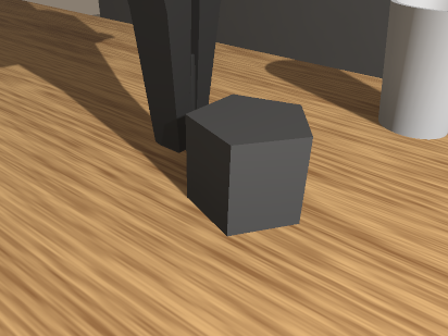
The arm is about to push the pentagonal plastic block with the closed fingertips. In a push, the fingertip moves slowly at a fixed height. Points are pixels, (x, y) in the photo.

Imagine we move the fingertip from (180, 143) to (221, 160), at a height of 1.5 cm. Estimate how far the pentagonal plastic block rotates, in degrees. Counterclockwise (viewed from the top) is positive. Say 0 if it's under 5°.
0
